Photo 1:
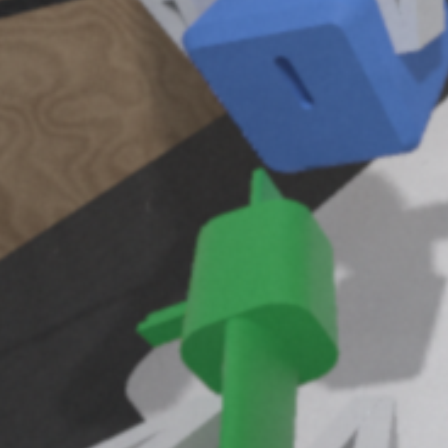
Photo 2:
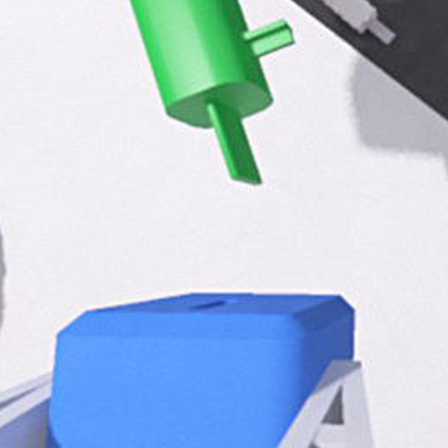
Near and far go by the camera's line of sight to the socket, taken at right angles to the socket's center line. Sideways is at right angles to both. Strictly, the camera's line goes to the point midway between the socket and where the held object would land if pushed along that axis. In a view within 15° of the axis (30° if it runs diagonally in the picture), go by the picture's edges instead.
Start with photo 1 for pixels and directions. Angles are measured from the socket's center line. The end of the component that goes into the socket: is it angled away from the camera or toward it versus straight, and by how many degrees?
Away from the camera, 17°

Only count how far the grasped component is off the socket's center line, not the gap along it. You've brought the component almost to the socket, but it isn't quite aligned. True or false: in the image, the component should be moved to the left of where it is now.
True

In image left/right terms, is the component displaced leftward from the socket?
No

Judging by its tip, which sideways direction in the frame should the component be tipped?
Right

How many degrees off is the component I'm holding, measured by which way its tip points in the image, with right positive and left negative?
-14°

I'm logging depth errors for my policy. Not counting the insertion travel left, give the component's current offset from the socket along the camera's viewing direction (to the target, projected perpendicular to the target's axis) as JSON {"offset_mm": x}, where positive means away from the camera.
{"offset_mm": 4.8}

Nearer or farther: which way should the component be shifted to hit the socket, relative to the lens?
Nearer
